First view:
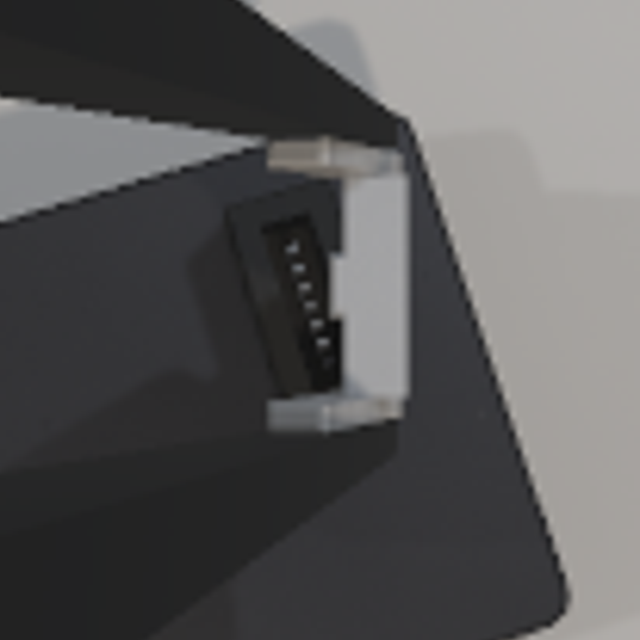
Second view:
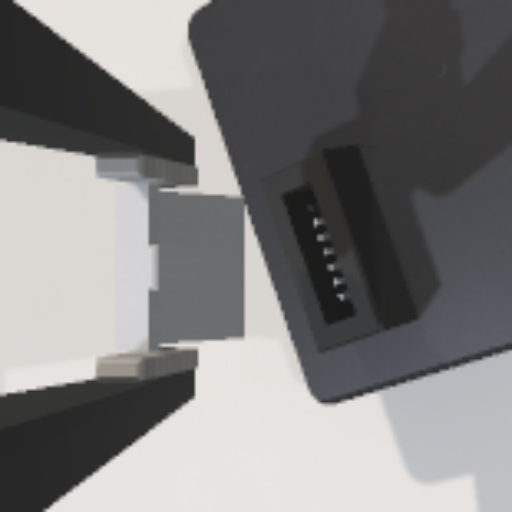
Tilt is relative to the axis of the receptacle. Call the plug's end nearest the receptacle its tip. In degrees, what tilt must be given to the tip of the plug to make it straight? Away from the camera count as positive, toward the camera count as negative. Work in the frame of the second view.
-5°
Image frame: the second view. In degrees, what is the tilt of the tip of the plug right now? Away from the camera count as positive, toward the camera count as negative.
+5°
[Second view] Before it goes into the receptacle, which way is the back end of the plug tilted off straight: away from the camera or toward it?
The back end is tilted 5° toward the camera.
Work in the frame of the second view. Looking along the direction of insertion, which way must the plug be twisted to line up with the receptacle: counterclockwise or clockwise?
counterclockwise
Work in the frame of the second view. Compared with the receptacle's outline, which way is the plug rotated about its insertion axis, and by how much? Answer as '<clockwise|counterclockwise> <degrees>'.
clockwise 17
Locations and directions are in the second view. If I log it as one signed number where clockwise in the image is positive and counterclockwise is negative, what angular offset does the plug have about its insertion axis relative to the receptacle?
17°
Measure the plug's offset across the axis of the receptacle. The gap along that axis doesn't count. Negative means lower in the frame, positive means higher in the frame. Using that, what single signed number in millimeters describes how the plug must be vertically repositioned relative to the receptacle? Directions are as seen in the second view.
-0.9 mm
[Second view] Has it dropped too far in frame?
No
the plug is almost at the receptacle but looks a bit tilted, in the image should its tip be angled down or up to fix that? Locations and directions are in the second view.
its tip should be angled up.
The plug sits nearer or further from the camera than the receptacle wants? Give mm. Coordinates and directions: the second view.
Further, 4.6 mm.
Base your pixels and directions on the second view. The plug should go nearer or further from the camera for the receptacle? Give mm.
Nearer, 4.6 mm.
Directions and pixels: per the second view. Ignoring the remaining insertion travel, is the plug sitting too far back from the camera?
Yes.
